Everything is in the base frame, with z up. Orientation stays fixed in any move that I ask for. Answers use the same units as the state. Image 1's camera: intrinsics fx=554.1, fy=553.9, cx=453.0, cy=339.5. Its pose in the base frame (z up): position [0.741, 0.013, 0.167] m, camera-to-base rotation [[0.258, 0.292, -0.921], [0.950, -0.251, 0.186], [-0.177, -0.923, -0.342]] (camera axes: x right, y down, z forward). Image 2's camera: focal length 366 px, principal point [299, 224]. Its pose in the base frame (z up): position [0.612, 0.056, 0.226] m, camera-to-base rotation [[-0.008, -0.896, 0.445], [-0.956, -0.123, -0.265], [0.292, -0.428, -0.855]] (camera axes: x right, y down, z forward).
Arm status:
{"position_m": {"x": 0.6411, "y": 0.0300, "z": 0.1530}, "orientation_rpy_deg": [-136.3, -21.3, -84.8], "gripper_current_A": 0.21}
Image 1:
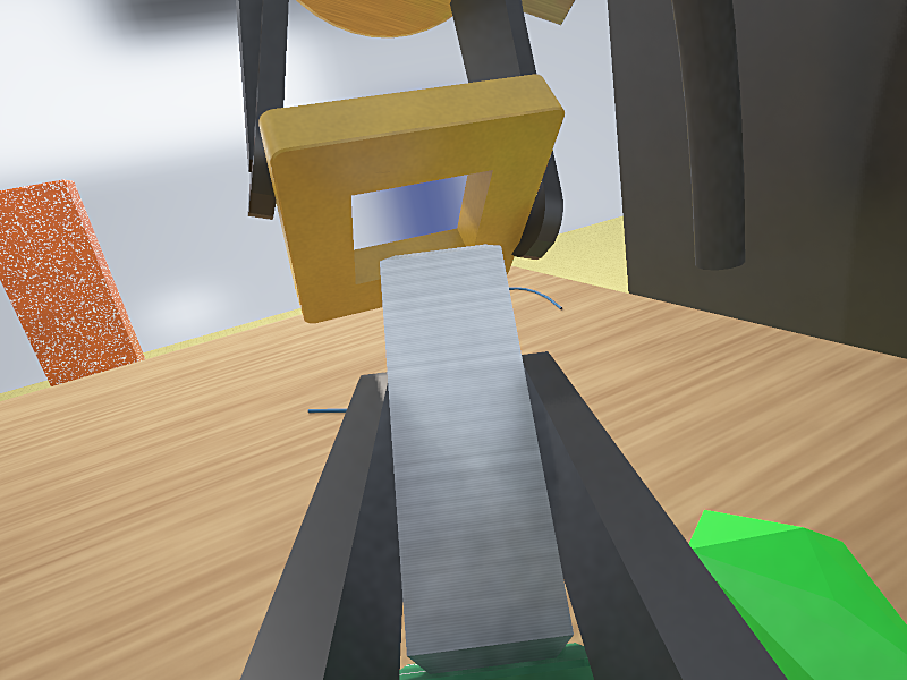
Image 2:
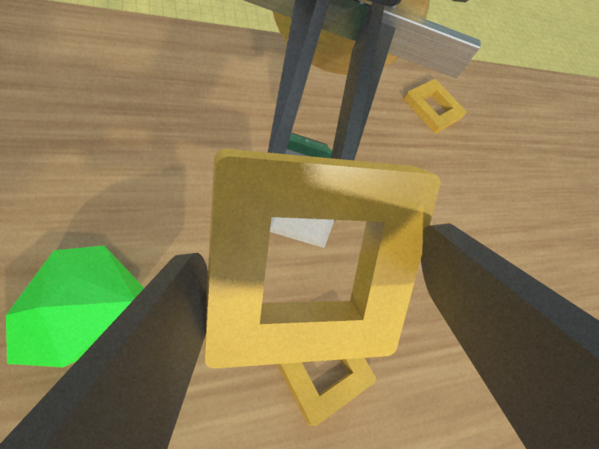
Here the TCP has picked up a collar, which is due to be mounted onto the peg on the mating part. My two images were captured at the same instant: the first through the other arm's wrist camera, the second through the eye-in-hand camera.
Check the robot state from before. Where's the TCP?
{"x": 0.6411, "y": 0.0300, "z": 0.1530}

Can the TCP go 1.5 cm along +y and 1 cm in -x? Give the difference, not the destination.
{"x": -0.0100, "y": 0.0150, "z": 0.0000}

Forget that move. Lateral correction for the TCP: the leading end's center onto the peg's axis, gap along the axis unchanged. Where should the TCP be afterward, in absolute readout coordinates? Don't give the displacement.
{"x": 0.6461, "y": 0.0325, "z": 0.1573}
